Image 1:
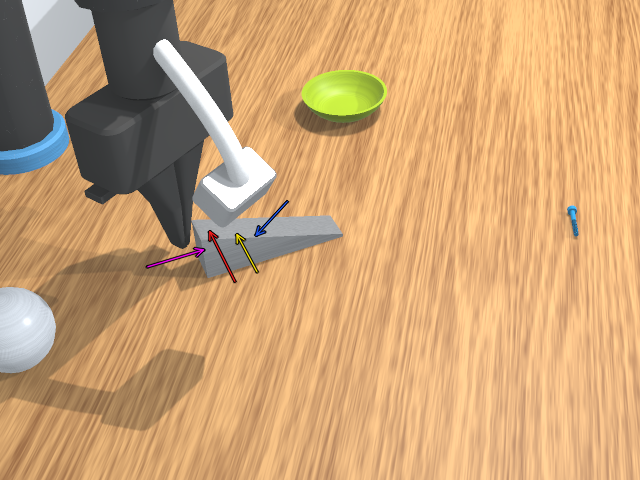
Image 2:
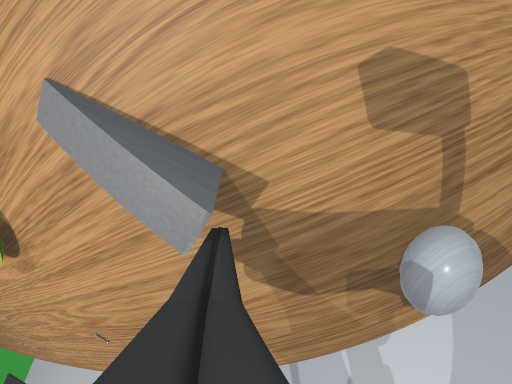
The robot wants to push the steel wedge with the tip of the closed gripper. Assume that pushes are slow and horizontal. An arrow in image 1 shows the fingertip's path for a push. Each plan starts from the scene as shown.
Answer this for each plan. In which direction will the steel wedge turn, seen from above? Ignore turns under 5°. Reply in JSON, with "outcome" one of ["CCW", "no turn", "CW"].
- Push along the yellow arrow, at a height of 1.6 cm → {"outcome": "CW"}
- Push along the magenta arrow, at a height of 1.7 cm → {"outcome": "no turn"}
